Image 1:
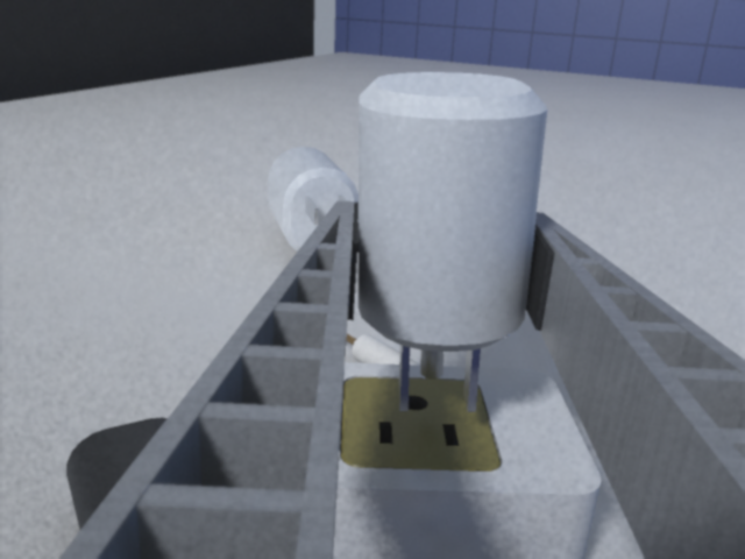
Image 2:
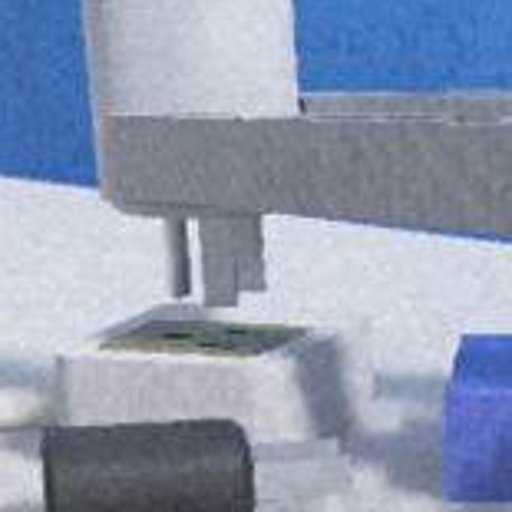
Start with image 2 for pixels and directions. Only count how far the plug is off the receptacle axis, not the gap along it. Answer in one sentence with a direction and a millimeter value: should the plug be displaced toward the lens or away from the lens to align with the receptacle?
It should be displaced 3 mm toward the lens.
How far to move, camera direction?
3 mm toward the camera.
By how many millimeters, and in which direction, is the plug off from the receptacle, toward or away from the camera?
3 mm away from the camera
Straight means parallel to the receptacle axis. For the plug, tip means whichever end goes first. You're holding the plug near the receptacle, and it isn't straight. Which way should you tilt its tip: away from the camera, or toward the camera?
toward
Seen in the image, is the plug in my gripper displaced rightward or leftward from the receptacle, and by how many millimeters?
Rightward, 1 mm
